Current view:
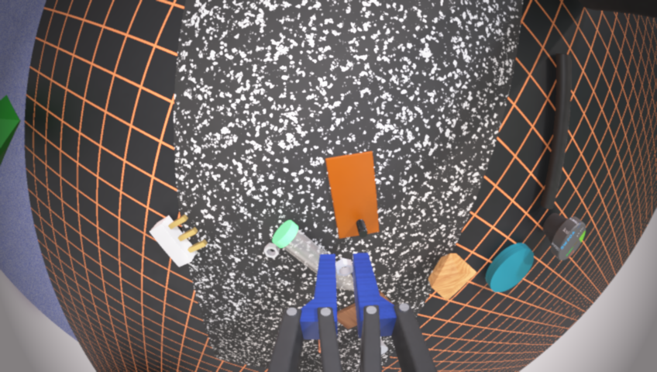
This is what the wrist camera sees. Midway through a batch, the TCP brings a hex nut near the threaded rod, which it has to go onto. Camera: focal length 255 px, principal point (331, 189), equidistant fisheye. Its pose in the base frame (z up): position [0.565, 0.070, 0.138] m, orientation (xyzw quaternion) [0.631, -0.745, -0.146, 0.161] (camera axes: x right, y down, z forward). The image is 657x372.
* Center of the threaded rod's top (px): (363, 234)
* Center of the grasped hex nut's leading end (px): (343, 264)
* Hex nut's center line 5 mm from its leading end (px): (344, 270)
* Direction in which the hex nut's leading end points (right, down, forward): [-0.14, -0.50, 0.85]
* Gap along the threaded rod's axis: 18.7 mm
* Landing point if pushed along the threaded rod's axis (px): (340, 245)
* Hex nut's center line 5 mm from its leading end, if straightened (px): (344, 269)
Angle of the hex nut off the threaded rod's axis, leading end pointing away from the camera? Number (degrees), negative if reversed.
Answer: -6
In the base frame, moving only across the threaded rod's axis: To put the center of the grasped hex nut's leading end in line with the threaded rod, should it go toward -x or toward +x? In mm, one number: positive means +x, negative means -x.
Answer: 6.0
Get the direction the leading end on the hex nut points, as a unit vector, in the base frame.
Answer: [0.11, 0.07, -0.99]
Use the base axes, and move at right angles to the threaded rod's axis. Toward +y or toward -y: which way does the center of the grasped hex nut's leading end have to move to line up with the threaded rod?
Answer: -y
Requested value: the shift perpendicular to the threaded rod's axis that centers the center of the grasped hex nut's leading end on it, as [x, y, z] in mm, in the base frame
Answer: [6.0, -15.7, 0.0]
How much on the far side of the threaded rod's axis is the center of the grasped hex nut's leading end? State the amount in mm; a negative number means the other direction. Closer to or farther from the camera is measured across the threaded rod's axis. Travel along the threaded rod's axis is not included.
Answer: 5.2
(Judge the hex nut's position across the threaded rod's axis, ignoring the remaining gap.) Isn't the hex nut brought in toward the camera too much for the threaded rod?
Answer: No
